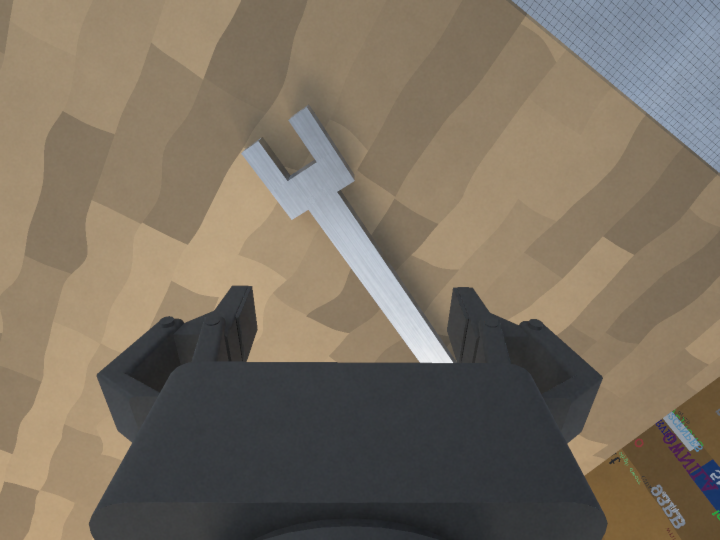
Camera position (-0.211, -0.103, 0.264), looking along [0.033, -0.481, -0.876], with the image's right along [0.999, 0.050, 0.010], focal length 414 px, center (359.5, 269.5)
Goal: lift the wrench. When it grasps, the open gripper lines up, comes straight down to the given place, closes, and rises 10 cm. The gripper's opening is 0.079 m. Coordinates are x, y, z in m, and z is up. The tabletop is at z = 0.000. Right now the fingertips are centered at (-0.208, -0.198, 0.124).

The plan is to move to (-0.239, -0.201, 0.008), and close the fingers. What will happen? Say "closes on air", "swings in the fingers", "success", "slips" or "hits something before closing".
slips

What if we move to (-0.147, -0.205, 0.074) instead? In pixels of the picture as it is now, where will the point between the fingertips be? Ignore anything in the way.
(469, 269)

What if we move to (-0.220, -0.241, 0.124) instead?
(322, 385)

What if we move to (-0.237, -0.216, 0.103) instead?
(289, 314)

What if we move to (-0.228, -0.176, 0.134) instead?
(298, 271)
